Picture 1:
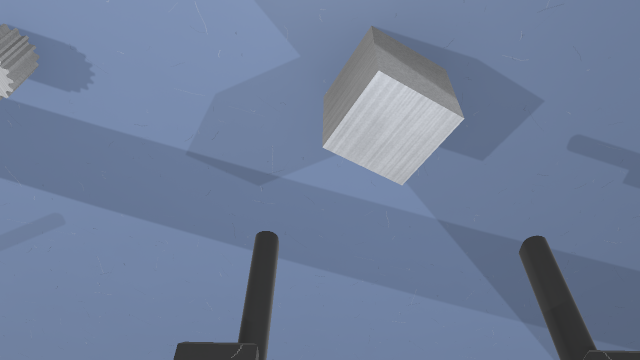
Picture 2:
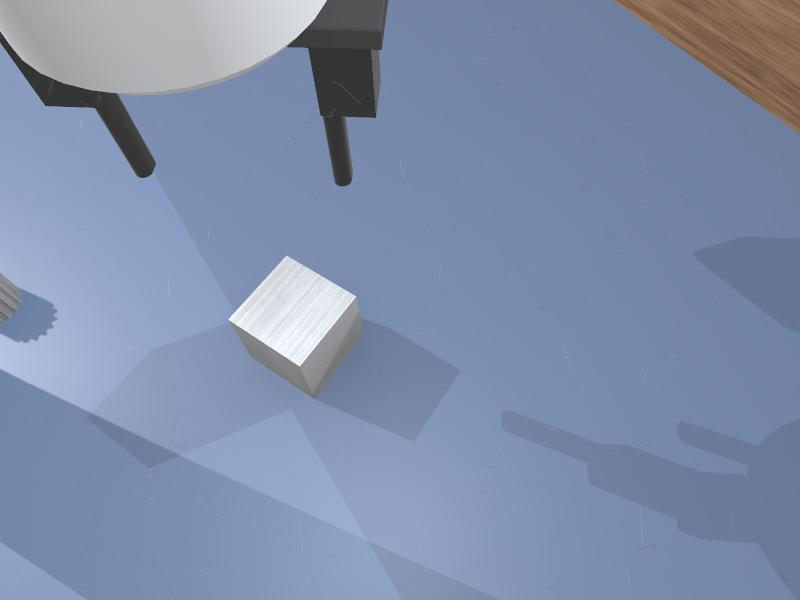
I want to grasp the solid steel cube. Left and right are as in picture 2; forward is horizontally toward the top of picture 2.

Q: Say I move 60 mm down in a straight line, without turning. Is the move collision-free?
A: Yes.
